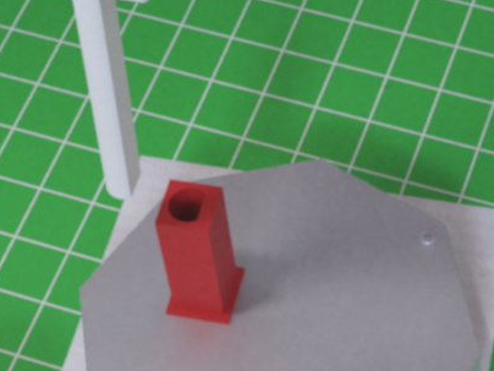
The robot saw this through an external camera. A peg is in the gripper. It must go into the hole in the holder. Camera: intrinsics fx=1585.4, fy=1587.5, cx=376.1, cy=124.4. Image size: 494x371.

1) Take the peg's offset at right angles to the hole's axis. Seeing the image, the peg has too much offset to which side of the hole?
The left
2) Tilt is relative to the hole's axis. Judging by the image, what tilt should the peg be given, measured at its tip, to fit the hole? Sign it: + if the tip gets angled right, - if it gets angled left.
3°
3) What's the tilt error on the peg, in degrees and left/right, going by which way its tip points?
3° left
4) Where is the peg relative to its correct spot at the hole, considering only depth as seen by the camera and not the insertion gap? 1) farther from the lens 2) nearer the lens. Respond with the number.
2
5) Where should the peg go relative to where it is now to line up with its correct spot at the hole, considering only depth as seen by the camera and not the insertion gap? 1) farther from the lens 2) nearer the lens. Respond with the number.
1
